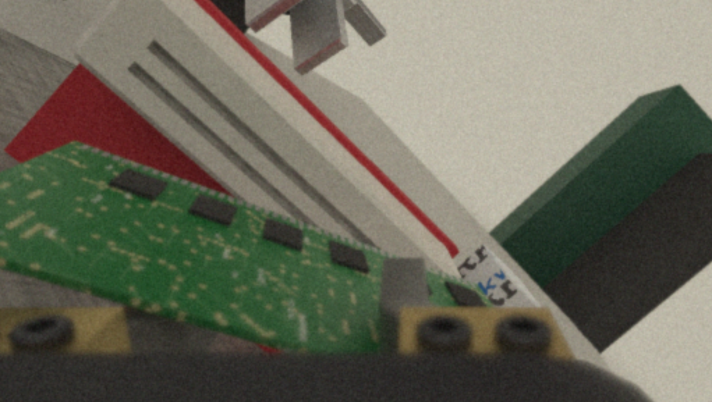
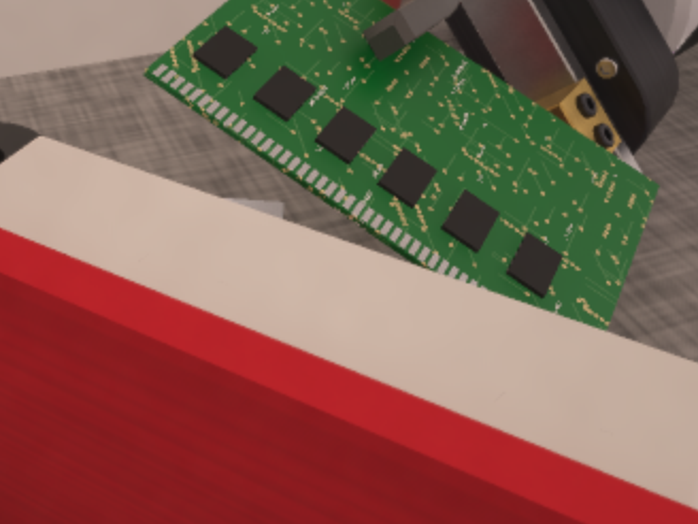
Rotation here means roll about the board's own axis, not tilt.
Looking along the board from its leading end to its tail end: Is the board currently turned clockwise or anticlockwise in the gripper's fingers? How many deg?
anticlockwise, 24 degrees

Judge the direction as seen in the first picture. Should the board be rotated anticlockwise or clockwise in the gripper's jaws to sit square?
anticlockwise

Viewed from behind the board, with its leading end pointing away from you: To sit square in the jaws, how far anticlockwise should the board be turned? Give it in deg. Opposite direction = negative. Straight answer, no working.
+24
